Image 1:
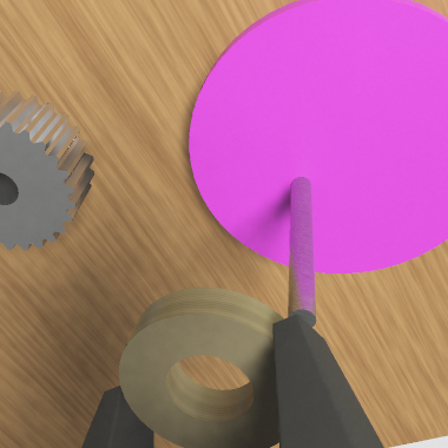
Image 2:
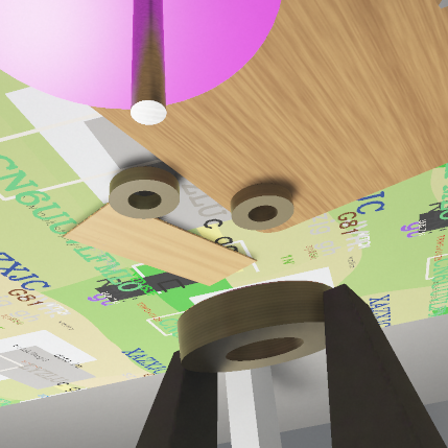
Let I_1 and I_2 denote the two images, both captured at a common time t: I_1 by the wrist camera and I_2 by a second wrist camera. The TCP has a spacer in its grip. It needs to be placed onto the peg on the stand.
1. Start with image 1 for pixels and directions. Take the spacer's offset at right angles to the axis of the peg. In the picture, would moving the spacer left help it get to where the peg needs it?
No
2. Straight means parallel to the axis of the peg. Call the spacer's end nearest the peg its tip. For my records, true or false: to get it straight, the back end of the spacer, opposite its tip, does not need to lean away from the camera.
False
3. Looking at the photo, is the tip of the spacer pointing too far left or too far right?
It's pointing too far right.
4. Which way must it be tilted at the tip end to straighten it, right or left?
left
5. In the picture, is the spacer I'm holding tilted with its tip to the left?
No
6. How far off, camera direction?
20.9 mm too close to the camera.
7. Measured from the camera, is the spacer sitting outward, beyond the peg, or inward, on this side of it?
Inward
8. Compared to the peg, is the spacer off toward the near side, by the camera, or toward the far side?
Toward the near side, 20.9 mm.
